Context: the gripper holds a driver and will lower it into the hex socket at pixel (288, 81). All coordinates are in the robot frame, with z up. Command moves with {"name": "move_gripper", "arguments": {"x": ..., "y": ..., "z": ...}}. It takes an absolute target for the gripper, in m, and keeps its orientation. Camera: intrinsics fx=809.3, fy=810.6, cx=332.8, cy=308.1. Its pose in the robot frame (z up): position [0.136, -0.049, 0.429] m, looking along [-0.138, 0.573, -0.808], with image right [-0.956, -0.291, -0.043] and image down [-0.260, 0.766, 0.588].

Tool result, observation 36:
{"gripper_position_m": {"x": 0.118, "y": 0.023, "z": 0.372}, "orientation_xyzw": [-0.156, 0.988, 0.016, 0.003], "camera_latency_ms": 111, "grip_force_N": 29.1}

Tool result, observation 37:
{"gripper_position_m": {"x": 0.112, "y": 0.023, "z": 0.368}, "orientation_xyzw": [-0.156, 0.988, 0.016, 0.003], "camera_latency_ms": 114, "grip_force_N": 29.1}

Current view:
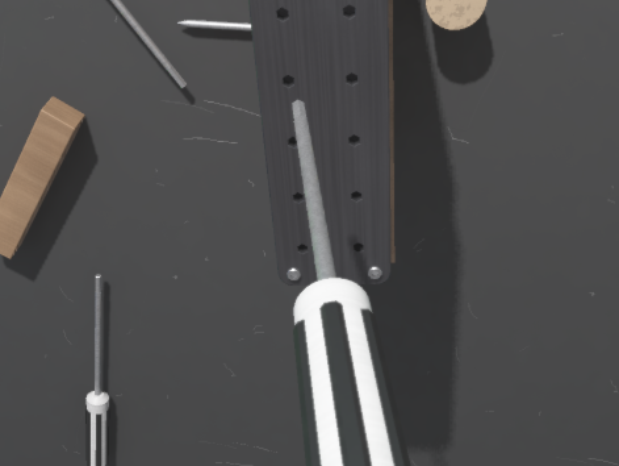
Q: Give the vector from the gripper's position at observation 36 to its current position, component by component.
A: {"x": -0.006, "y": 0.000, "z": -0.004}
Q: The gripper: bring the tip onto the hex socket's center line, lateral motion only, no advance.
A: {"name": "move_gripper", "arguments": {"x": 0.115, "y": 0.032, "z": 0.368}}
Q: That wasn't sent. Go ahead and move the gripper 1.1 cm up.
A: {"name": "move_gripper", "arguments": {"x": 0.112, "y": 0.023, "z": 0.379}}
